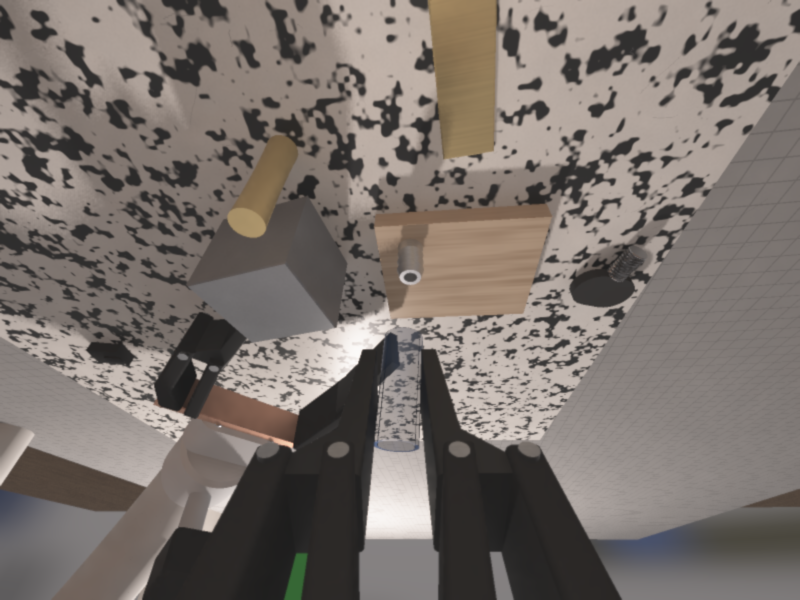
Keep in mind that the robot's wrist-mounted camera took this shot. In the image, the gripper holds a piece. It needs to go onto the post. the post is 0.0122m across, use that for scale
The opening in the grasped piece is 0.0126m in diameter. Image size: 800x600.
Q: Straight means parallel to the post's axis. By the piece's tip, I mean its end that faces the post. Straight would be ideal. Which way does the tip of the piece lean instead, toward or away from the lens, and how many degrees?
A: Toward the lens, 3°
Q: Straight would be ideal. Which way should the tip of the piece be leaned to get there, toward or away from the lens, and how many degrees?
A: Away from the lens, 3°
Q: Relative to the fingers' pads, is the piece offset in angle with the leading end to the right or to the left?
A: Right
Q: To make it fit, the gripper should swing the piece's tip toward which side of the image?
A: Left
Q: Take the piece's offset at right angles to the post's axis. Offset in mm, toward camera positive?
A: -4 mm
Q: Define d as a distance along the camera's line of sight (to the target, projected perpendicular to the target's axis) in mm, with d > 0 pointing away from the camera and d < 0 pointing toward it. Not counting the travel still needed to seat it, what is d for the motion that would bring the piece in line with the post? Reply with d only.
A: -4
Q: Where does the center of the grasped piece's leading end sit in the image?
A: [403, 336]
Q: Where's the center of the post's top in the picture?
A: [410, 277]
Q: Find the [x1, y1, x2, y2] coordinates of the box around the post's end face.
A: [399, 269, 421, 284]
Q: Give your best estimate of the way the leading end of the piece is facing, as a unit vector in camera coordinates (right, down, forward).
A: [0.07, -0.79, 0.60]
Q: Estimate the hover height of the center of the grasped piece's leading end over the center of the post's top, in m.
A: 0.029
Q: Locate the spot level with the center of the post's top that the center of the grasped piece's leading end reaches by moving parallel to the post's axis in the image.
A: [404, 283]
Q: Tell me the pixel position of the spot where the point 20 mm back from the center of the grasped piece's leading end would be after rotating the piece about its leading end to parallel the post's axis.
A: [403, 383]
